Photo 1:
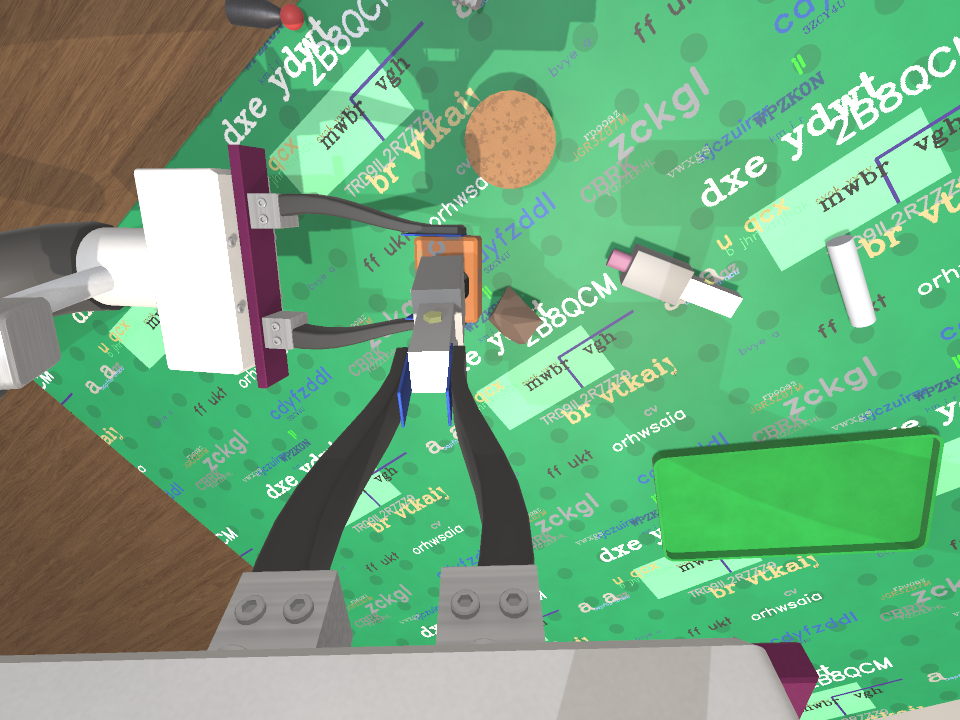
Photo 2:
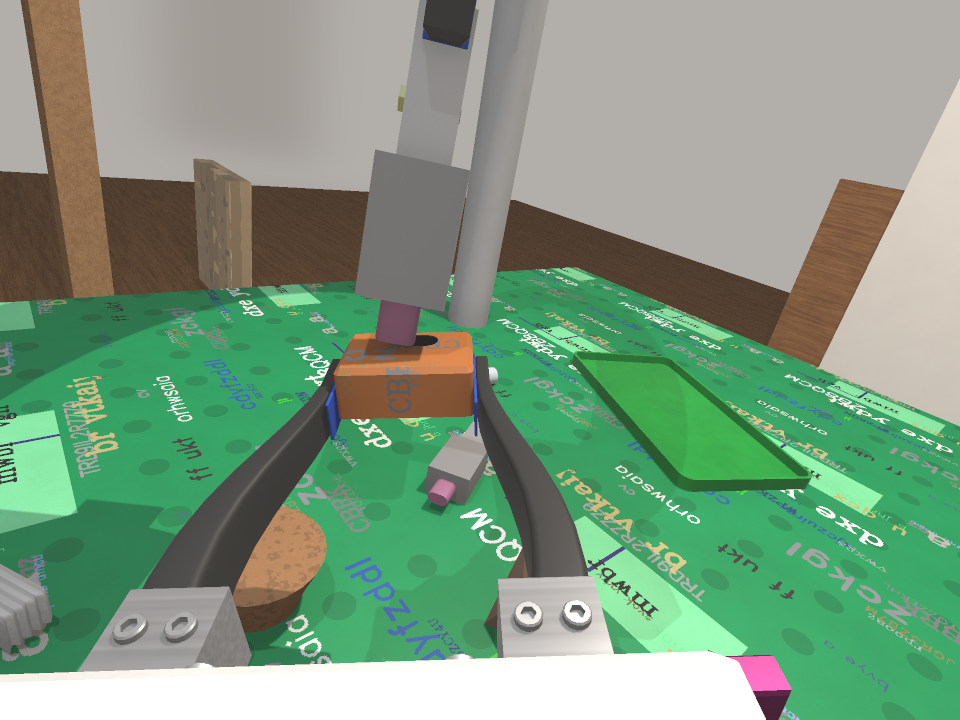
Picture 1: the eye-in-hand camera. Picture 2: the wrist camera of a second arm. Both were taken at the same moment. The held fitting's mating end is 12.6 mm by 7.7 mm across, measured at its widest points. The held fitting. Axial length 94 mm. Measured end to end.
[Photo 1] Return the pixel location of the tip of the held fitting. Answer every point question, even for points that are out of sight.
[445, 273]

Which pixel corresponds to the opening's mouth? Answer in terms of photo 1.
[459, 285]

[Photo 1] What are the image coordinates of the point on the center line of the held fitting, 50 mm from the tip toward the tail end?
[438, 316]

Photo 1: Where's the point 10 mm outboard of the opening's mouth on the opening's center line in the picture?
[455, 288]

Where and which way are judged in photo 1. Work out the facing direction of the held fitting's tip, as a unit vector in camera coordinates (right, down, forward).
[0.00, -0.48, 0.87]

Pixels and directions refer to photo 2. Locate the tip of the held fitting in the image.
[394, 341]

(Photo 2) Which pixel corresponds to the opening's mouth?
[416, 340]

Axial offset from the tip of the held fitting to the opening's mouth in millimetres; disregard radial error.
2.5 mm

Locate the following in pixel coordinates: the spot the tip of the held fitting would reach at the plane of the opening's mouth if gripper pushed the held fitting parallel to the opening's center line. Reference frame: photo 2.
[395, 348]

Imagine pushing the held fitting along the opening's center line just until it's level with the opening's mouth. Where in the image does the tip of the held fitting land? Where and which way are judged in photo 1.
[446, 272]

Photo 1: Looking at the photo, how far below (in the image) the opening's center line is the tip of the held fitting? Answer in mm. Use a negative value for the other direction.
-6.1

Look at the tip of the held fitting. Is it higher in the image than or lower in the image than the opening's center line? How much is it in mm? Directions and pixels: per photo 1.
Higher, 6.1 mm

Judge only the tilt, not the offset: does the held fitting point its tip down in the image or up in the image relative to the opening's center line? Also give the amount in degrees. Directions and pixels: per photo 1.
Up, 12 deg

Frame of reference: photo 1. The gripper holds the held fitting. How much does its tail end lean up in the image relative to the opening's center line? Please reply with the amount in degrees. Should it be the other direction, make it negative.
-12

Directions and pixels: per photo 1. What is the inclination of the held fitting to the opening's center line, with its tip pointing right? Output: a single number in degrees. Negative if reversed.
-8

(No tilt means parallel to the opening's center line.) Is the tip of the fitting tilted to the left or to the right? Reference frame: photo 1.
The tip is tilted to the left.

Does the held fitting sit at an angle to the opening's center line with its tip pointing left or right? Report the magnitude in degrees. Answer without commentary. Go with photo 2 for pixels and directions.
Left, 13 deg

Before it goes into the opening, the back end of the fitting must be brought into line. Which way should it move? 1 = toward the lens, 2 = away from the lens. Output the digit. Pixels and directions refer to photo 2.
1
